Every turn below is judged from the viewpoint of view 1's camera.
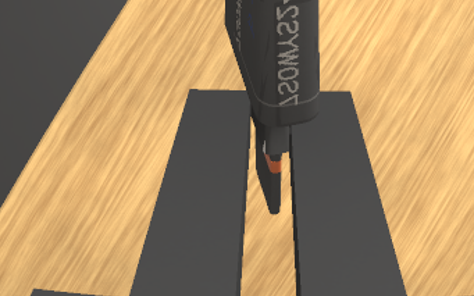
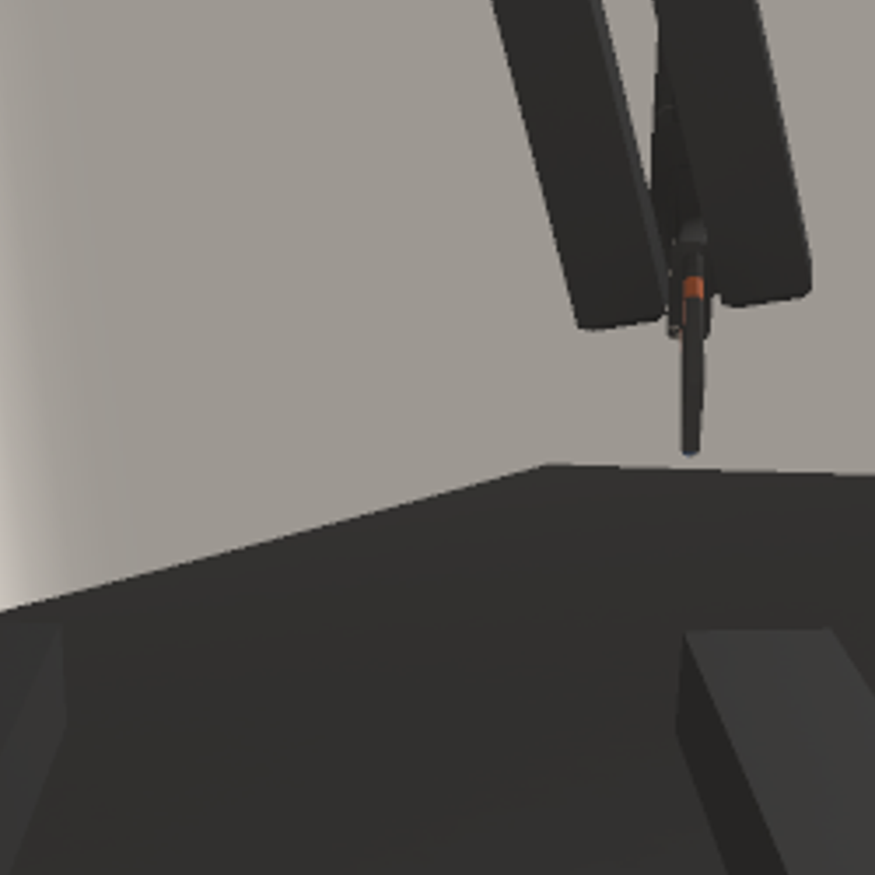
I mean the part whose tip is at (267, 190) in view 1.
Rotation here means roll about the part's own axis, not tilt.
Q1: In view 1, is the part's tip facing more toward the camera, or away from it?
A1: Away
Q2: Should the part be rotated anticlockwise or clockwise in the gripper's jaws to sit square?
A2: Clockwise
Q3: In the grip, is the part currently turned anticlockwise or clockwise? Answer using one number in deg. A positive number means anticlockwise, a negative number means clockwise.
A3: 15
